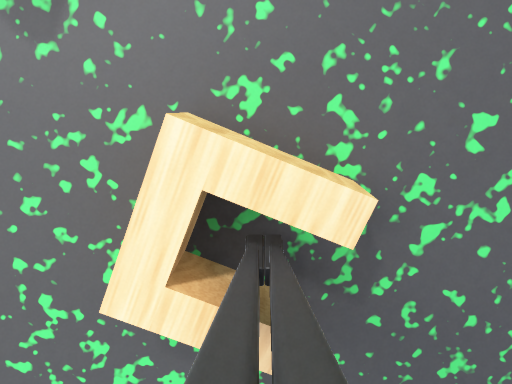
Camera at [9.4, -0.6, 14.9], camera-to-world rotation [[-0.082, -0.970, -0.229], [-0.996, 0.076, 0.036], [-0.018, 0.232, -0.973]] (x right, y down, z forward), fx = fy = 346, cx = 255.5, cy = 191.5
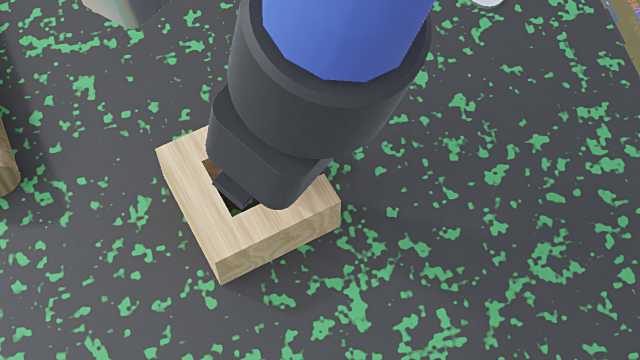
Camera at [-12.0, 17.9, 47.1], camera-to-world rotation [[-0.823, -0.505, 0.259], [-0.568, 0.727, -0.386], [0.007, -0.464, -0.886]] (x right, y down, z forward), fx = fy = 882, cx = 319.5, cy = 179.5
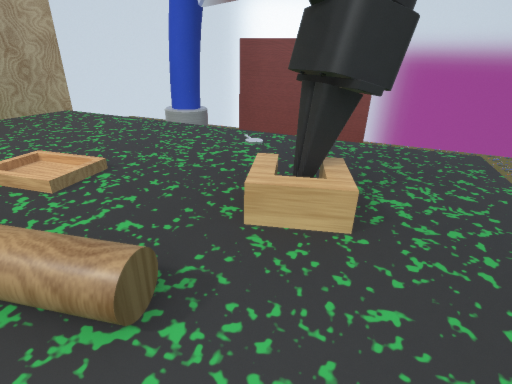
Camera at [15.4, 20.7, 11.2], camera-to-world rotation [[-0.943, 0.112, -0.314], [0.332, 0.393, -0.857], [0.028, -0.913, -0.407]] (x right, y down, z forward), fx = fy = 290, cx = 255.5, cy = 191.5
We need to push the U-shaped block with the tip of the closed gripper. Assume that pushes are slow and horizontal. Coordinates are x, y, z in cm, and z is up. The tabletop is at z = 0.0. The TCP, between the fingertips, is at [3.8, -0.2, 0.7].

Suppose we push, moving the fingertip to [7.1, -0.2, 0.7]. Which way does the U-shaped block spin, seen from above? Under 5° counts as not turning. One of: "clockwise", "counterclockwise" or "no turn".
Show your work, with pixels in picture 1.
The push goes from [263, 242] to [257, 168].
In picture 1, it goes mostly up.
The center of mass is at [222, 236]. Projected to the push's height, it's at [224, 228].
The push's line passes right of the center of mass.
Pushing up, right of the center of mass, turns it counterclockwise.
Answer: counterclockwise
